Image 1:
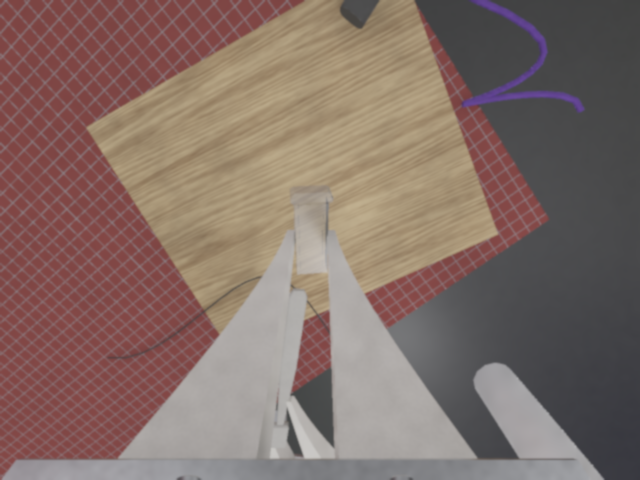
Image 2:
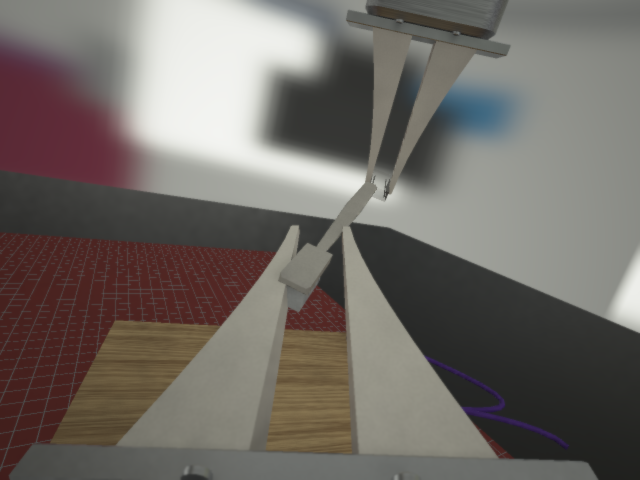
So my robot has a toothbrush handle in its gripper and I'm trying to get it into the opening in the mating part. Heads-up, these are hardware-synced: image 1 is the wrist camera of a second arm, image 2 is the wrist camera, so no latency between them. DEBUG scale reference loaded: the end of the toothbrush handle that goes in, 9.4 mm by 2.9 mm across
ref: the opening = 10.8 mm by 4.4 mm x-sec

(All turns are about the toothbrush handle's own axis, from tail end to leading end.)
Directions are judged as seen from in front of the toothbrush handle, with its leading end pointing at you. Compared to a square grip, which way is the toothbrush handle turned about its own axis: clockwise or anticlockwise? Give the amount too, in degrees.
18° anticlockwise
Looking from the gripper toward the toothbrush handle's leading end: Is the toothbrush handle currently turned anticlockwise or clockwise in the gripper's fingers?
Clockwise
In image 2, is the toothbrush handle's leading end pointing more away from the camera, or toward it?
Away
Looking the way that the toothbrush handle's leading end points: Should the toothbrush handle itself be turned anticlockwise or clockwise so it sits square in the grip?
Anticlockwise
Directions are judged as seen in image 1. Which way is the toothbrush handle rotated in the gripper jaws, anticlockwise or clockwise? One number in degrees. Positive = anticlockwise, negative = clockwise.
18
